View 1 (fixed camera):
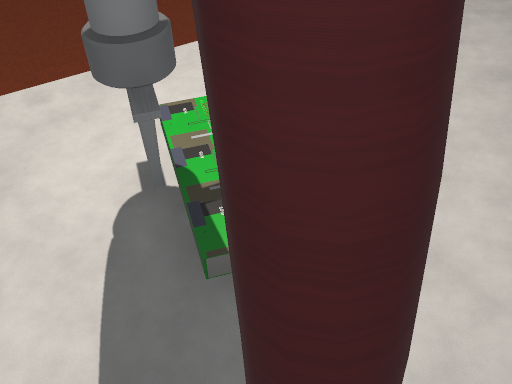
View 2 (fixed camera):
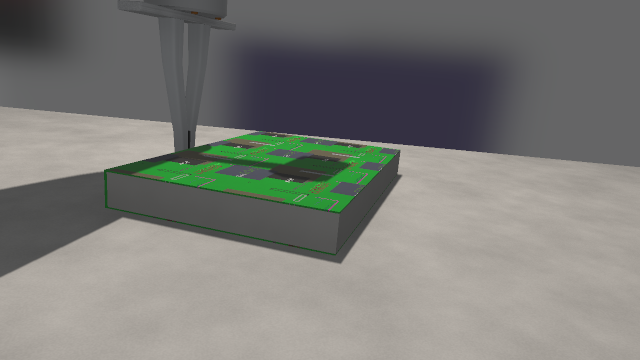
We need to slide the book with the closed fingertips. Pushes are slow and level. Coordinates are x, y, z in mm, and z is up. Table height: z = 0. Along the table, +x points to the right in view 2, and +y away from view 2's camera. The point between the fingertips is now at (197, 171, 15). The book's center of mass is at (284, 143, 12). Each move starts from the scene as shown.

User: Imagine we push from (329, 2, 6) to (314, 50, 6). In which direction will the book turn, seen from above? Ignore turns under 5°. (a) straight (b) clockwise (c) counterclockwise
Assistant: b

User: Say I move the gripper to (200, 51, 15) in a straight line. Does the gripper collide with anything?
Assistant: Yes.

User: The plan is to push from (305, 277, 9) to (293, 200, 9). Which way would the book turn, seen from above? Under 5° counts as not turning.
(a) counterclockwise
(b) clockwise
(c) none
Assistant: c

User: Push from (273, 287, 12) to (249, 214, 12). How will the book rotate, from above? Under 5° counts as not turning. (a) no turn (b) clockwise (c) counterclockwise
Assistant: c

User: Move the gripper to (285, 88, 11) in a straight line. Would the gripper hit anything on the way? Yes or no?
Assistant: Yes

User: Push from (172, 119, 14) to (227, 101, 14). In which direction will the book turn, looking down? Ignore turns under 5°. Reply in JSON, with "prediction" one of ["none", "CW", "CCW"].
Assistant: {"prediction": "CCW"}

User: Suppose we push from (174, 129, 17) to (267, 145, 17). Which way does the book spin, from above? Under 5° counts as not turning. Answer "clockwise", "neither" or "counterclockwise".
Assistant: neither

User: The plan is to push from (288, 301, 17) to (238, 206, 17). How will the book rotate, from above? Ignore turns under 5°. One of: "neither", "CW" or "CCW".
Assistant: CCW

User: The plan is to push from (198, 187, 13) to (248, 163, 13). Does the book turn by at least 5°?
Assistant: No.

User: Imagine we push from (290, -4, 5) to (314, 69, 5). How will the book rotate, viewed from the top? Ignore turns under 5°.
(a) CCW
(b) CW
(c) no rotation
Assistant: a

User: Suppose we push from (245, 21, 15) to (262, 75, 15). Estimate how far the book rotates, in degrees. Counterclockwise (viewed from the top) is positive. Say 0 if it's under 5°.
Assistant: 0
